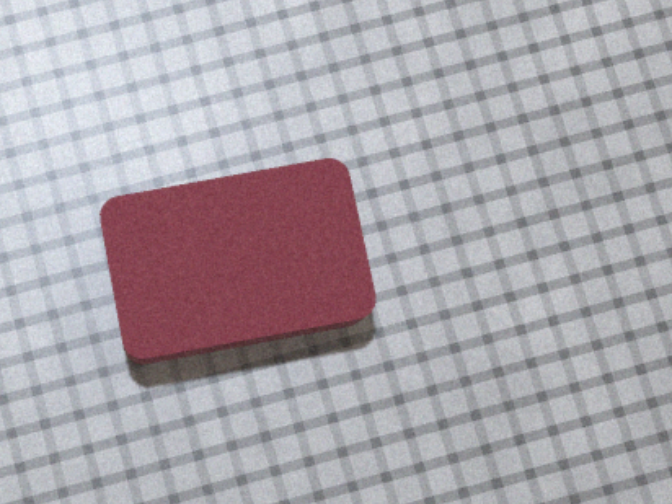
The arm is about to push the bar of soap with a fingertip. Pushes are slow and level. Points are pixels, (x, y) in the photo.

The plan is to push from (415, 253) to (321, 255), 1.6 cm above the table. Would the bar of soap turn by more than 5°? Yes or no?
No
